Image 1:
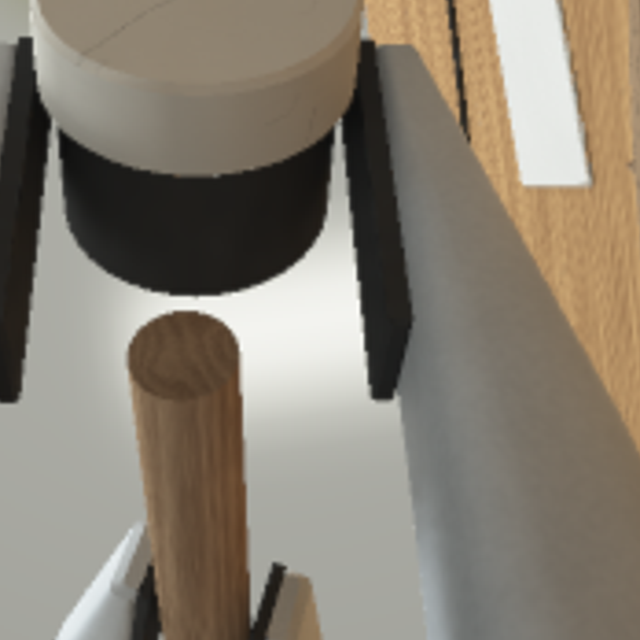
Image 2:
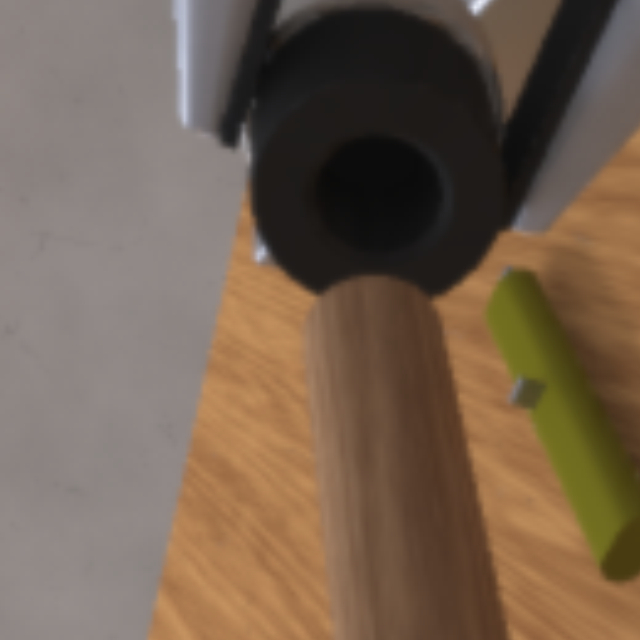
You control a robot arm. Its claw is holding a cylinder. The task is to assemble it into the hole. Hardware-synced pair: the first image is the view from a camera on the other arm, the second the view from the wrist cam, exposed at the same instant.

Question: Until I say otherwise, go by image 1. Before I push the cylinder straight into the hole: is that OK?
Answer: No. Tilt the cylinder's tail end 3 degrees to the left, pivoting on its tip. Shift the cylinder 0.16 cm to the right and 0.06 cm nearer to the camera. Then slide it straight in.
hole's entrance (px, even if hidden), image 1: (196, 198)
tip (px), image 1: (183, 353)
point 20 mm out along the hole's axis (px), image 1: (196, 319)
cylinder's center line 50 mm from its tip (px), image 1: (202, 572)
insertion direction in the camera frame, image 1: [0.02, -0.78, -0.63]
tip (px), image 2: (372, 337)
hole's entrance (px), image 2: (379, 201)
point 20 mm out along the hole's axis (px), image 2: (386, 298)
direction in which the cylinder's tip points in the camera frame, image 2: [-0.15, -0.71, 0.69]
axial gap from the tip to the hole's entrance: 2.72 cm
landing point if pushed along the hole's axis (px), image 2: (364, 201)
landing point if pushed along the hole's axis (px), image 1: (182, 195)
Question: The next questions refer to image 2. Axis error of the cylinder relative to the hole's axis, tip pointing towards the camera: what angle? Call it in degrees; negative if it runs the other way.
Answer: 0
